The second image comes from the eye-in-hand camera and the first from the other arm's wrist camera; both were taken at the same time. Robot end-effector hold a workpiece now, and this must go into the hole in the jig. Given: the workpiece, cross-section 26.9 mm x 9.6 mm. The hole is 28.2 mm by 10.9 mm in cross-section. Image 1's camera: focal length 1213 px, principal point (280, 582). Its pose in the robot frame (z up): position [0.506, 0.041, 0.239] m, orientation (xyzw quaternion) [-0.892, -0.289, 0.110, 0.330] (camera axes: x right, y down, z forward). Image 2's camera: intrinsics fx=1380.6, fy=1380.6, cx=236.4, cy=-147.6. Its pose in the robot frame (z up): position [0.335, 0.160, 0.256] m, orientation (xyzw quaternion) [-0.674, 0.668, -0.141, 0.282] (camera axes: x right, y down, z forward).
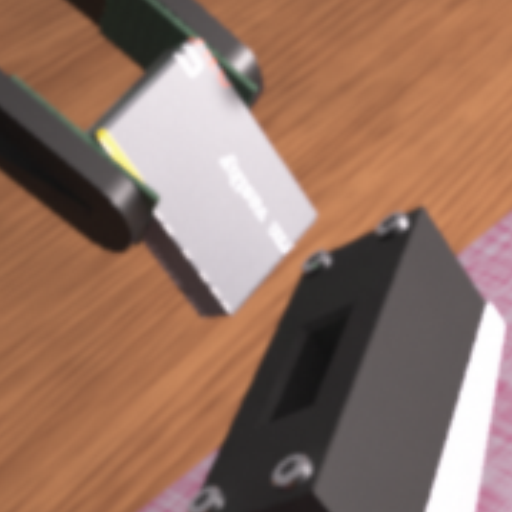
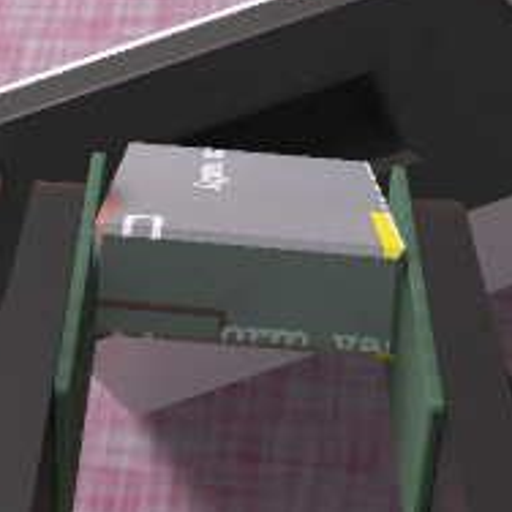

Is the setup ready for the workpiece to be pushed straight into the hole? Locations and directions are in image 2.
Not yet. Roll the workpiece 24° counterclockwise, as seen from its rear end. Shift the workpiece 5.8 mm right and 1.4 mm up in the image. Then guide it straight in.
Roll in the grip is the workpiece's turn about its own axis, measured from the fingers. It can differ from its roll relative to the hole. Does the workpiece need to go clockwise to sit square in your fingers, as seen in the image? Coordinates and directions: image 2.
No
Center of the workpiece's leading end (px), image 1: (261, 269)
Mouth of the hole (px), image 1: (306, 363)
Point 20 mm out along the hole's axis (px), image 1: (242, 280)
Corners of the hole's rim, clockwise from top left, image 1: (303, 328), (348, 308), (309, 402), (262, 421)
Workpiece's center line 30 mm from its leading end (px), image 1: (161, 129)
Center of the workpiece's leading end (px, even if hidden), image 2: (245, 193)
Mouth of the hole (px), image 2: (288, 147)
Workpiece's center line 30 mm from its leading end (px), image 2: (245, 268)
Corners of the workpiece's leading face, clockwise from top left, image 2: (136, 148), (359, 166), (354, 238), (130, 219)
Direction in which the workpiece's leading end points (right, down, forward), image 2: [0.01, 0.02, 1.00]
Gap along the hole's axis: 17.9 mm
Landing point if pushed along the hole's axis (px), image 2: (242, 158)
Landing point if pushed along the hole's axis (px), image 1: (317, 343)
